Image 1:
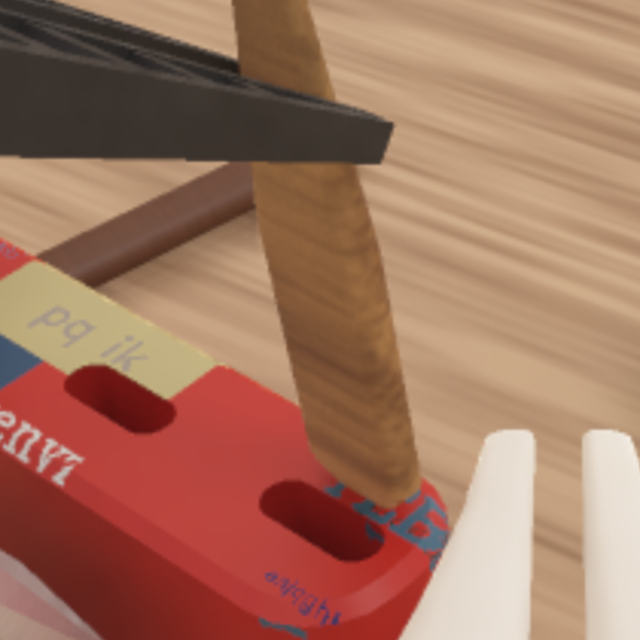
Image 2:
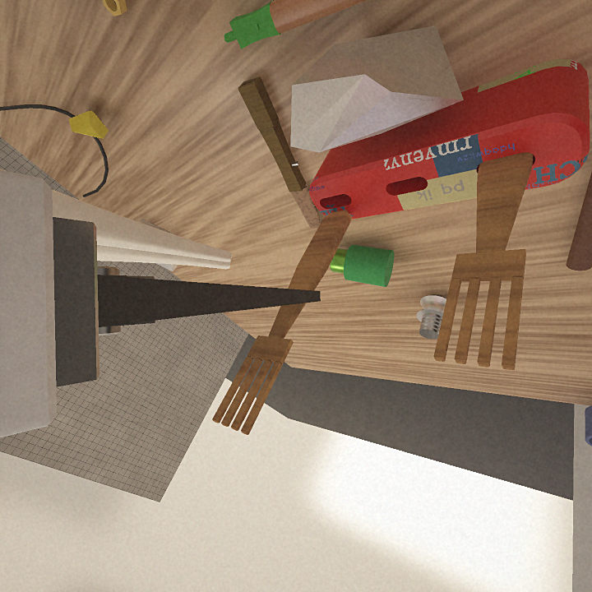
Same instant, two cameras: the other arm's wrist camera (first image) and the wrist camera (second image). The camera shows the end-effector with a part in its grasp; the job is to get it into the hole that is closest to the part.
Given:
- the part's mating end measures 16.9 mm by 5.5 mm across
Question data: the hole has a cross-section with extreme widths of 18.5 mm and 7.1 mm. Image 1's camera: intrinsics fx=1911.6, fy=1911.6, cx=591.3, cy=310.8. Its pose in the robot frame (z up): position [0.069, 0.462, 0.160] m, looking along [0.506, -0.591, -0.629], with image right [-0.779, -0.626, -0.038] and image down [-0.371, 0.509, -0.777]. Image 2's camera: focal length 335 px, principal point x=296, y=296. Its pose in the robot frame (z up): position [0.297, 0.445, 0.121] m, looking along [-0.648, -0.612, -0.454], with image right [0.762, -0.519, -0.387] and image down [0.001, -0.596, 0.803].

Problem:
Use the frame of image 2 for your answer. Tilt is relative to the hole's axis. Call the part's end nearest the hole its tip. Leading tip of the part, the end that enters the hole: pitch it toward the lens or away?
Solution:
Toward the lens
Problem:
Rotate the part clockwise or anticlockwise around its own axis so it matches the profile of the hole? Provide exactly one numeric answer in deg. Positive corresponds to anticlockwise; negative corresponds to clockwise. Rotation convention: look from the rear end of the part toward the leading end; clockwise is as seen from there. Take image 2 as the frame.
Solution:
1
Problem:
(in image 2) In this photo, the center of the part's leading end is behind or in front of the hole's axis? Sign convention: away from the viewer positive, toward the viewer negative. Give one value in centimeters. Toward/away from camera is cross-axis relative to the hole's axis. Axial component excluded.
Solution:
0.58
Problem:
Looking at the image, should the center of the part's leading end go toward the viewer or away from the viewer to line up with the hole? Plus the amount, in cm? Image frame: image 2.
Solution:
0.58 cm toward
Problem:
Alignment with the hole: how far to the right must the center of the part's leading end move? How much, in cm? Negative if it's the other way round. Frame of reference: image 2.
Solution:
-0.48
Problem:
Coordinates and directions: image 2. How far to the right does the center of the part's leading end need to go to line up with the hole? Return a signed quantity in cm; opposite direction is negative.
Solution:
-0.48
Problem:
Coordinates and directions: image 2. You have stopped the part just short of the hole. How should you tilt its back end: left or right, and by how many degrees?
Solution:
Right, 2°
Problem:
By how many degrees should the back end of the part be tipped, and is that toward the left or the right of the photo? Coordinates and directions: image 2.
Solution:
2°, toward the right.
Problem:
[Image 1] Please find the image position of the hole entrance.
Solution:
x=321, y=520
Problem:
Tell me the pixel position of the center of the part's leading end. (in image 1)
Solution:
x=369, y=486
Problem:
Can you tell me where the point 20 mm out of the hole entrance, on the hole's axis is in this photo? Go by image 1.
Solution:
x=298, y=395
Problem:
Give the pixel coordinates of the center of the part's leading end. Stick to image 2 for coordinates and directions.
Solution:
x=340, y=213
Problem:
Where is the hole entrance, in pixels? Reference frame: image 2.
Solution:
x=335, y=201
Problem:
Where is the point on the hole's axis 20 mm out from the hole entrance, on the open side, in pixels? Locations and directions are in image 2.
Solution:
x=321, y=229
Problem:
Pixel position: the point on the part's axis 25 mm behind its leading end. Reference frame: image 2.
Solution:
x=322, y=247
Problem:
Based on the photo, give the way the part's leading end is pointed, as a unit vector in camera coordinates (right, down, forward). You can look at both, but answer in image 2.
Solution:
[0.40, -0.78, 0.48]
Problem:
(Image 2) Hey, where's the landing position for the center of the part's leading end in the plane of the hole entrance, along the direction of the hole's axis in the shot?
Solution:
x=340, y=213
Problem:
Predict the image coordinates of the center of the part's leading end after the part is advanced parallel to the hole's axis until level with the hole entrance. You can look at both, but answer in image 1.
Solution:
x=370, y=488
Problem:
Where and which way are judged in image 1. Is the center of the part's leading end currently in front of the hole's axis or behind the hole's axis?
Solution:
Behind
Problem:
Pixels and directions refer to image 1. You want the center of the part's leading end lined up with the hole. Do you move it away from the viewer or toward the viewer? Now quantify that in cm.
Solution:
0.40 cm toward
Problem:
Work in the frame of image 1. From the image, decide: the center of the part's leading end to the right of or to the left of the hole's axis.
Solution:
Right
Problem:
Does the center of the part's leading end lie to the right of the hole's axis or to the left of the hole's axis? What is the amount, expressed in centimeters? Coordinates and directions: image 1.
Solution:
0.64 cm right
